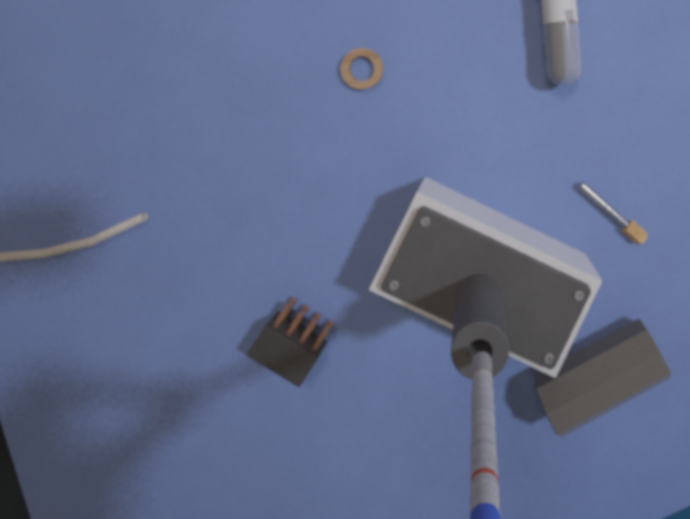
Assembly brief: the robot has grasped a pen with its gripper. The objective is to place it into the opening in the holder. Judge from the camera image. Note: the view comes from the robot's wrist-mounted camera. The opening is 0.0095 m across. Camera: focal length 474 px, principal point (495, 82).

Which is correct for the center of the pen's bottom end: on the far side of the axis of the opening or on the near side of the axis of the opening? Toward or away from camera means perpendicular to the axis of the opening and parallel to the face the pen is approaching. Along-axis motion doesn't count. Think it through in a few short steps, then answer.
Leading end at (481, 359), opening at (479, 351)
Gap along the axis ≈ 7.5 mm
Pushed straight in, it lands at (481, 348)
Its miss has a component of 3.6 px to the near side
Scale that way ≈ 2.61 px/mm
Offset = 3.6 / 2.61 = 1.4 mm
=> Near side
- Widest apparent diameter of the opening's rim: 25 px
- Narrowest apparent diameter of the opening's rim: 24 px
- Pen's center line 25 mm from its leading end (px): (482, 406)
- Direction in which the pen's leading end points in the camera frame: [-0.04, 0.00, 1.00]
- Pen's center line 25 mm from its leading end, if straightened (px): (482, 406)
